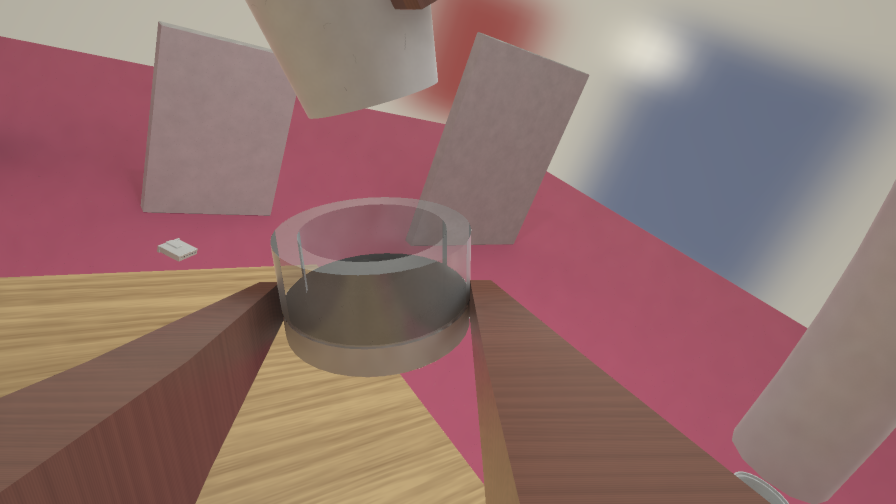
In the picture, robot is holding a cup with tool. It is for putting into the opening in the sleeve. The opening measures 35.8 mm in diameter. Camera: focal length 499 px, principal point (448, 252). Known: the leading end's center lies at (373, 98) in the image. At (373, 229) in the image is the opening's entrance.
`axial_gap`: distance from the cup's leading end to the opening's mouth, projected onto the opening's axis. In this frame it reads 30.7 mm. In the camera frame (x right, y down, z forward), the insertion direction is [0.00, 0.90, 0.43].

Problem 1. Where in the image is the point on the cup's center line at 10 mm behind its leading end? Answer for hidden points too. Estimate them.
(358, 50)
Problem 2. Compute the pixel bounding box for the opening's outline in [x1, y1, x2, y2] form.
[297, 204, 446, 261]
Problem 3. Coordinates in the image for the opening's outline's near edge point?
(374, 261)
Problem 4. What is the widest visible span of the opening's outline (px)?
149
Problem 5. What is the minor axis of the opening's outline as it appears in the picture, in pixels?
57
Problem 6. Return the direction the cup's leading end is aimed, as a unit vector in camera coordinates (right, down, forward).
[0.24, 0.88, 0.40]
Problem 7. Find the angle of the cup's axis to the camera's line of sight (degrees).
85
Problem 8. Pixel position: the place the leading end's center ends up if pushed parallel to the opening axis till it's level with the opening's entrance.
(382, 229)
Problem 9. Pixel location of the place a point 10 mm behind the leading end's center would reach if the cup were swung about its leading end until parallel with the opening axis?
(370, 48)
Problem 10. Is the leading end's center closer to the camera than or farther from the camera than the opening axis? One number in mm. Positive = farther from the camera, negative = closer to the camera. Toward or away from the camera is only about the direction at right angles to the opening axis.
-0.7
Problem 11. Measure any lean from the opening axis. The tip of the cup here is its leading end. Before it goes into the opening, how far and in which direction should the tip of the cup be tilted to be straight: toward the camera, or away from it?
3° away from the camera
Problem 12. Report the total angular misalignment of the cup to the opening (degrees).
14
